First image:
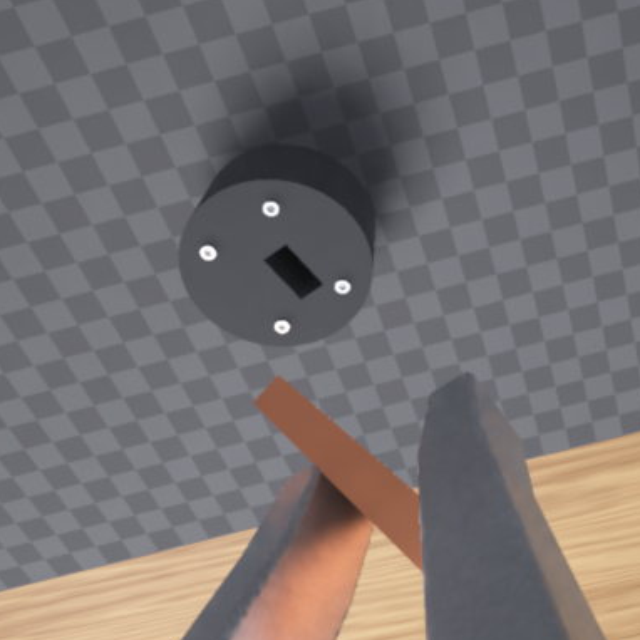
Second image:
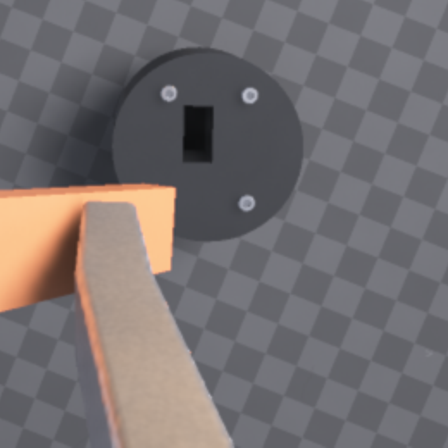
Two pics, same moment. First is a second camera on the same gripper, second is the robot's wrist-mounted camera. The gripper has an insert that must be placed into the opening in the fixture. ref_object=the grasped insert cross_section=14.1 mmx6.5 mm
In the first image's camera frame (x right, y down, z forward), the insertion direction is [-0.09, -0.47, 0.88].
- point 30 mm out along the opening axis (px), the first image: (278,332)
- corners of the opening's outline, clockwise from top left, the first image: (262,260), (286,244), (323,284), (301,299)
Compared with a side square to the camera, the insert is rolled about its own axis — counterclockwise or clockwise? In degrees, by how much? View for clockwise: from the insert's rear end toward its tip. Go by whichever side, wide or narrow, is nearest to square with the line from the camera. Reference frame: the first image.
2.5 degrees counterclockwise
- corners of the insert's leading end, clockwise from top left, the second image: (143,183), (175,187), (170,269), (138,263)
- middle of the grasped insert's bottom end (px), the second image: (156,226)
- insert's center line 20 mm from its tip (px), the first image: (342,456)
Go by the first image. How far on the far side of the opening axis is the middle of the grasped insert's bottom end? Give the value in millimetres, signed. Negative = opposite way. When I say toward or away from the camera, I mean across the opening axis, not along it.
-13.7
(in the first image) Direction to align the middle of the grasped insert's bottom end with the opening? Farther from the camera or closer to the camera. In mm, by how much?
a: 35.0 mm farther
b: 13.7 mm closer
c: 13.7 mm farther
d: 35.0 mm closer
c
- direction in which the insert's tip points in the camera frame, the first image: [-0.61, -0.23, 0.76]
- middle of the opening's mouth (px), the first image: (293,272)
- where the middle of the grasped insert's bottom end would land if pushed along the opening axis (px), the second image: (144,146)
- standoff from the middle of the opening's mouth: 73.4 mm
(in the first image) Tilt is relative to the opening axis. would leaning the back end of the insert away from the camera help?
yes
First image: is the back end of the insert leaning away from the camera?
no
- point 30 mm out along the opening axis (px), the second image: (210,156)
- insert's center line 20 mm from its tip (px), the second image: (93,234)
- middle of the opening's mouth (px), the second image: (198,134)
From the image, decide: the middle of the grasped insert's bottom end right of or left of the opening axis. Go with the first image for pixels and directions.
right
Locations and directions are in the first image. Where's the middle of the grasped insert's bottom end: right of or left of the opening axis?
right
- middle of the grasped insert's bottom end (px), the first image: (291,409)
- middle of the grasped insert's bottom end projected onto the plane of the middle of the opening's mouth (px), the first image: (326,234)
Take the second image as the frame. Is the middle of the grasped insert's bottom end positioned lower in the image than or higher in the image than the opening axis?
lower
